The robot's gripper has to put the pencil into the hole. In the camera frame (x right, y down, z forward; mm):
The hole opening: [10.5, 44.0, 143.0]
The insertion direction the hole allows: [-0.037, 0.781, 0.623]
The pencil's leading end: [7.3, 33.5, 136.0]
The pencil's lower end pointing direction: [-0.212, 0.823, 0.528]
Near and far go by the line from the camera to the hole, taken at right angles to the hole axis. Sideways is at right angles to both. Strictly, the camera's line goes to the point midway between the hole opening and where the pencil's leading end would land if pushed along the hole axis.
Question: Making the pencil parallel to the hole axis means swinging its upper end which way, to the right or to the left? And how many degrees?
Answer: left, 9°
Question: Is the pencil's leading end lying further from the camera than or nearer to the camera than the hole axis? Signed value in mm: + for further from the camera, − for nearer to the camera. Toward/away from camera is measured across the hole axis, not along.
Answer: 1
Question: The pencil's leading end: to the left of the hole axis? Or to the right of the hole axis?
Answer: left
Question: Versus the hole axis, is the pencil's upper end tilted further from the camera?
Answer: yes
